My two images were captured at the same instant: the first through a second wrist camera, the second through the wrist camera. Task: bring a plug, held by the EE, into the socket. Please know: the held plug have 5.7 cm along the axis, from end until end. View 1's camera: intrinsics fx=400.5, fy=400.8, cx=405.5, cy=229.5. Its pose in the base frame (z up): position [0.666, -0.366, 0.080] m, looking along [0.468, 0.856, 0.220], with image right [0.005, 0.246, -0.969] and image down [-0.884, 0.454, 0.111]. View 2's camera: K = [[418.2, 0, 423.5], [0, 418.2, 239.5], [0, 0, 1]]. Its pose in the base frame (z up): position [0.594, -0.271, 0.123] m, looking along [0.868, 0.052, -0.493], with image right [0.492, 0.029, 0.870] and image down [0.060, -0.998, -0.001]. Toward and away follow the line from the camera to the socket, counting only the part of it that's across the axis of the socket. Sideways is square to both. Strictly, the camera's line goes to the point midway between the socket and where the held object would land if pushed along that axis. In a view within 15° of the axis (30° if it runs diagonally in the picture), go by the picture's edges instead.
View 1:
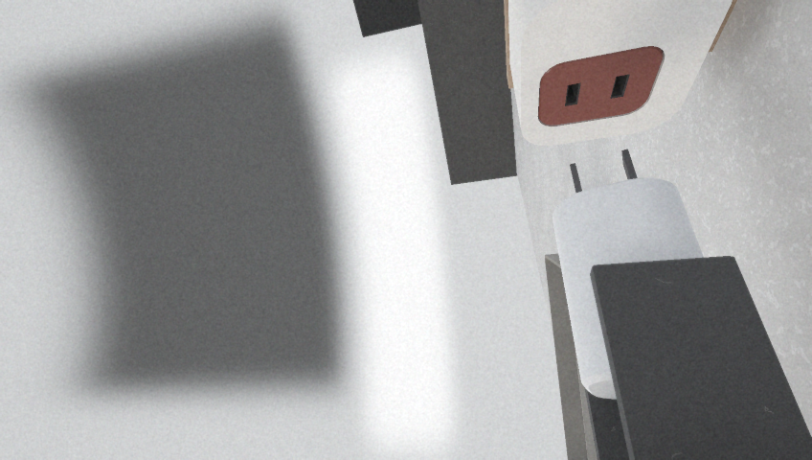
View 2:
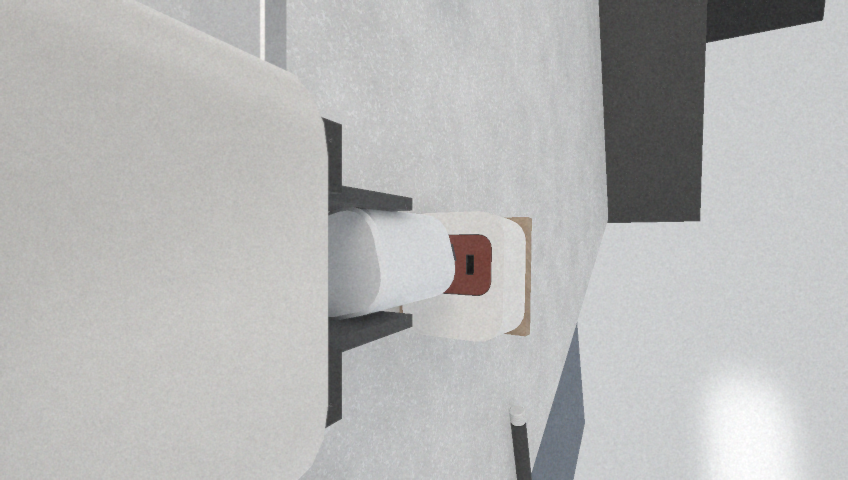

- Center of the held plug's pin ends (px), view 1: (599, 163)
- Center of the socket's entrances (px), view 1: (595, 90)
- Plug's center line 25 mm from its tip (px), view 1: (620, 244)
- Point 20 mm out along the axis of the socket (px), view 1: (612, 145)
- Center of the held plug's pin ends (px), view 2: (438, 256)
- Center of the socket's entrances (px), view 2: (456, 264)
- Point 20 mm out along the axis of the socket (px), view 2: (433, 263)
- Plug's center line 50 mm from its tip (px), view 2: (354, 263)
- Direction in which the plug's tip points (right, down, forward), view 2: [0.48, 0.00, 0.88]
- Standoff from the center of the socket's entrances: 23.2 mm
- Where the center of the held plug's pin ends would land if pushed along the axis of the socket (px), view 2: (463, 258)
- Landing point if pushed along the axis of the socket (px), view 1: (581, 99)

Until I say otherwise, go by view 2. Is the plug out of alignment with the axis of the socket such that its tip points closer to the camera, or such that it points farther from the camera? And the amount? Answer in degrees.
Farther, 1°

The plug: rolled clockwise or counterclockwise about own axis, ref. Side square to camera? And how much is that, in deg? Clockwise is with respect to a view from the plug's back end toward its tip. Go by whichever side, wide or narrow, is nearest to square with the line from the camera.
Counterclockwise, 9°

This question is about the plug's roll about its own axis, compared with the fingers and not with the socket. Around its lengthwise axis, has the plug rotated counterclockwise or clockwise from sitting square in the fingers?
Counterclockwise

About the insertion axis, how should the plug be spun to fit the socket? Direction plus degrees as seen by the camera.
CW 14°

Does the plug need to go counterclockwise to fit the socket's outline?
No

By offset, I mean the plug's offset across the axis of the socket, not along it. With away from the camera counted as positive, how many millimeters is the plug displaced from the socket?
-3.4 mm

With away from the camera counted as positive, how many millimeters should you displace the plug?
3.4 mm

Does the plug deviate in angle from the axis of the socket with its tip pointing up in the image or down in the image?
Up

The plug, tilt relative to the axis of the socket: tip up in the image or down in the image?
Up

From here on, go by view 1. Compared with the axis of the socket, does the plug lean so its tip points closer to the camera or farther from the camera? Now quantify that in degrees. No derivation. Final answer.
Farther, 4°

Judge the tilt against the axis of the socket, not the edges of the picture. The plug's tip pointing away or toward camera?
away

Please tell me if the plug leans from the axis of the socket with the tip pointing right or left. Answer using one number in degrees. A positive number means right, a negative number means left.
0
